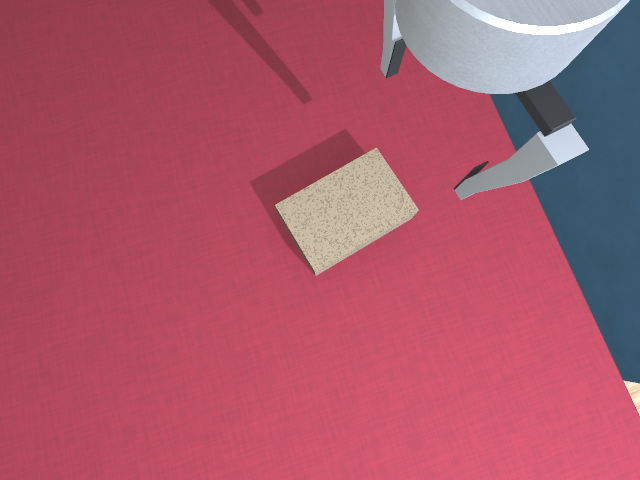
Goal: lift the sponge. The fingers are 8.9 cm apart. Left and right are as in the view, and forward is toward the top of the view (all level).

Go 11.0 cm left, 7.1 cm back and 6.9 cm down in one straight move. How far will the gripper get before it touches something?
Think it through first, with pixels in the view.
Path of the gripper's tip: (424, 128) to (269, 252)
Height above the table: 11.7 cm to 4.7 cm
Nothing is in the way.
Answer: All the way
